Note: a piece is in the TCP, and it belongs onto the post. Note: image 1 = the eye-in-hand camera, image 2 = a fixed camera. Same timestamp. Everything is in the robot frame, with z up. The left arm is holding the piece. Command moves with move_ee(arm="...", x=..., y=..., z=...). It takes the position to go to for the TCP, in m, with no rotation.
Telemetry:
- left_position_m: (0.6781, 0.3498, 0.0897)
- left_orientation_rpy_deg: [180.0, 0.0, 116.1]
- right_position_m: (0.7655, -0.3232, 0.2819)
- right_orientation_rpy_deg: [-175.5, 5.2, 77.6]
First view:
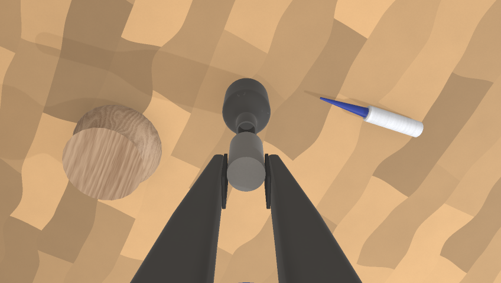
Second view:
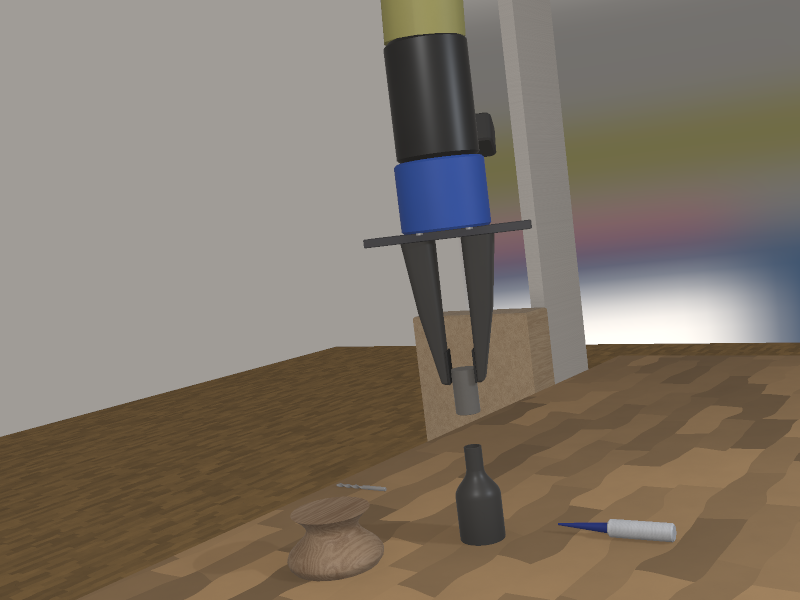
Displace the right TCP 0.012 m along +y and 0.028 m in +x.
move_ee(arm="right", x=0.7935, y=-0.3112, z=0.2819)
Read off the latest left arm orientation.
[180.0, 0.0, 116.1]
